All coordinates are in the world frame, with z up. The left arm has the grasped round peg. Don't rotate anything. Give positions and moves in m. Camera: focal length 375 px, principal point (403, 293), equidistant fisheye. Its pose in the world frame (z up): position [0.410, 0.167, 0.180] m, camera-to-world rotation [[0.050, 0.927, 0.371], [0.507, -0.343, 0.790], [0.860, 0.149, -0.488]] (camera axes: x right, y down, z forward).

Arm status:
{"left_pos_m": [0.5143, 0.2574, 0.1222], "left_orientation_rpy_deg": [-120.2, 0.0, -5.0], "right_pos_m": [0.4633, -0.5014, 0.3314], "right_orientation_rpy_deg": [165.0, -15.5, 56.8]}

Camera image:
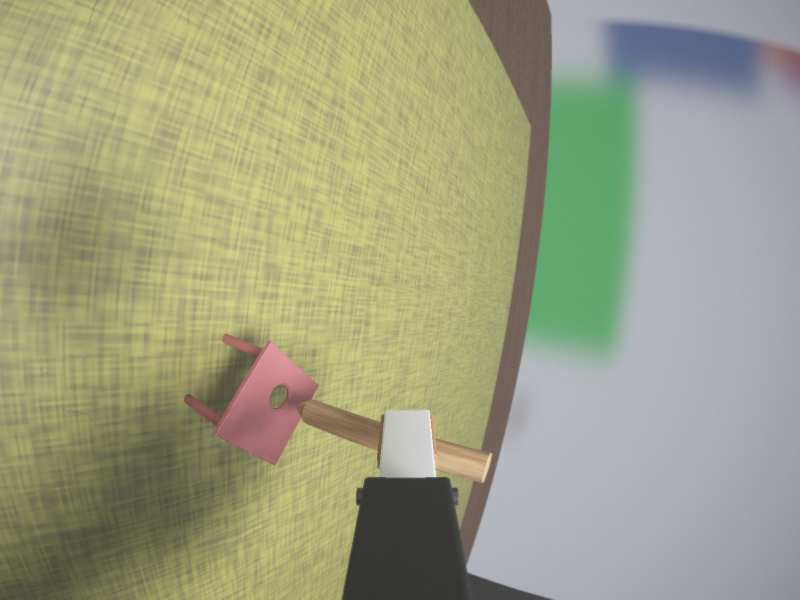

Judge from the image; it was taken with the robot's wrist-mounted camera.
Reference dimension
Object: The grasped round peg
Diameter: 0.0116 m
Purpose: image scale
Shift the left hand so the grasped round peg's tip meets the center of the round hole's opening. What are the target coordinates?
[0.5120, 0.2560, 0.1124]
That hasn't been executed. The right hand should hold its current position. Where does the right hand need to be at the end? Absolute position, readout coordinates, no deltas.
[0.4633, -0.5014, 0.3314]
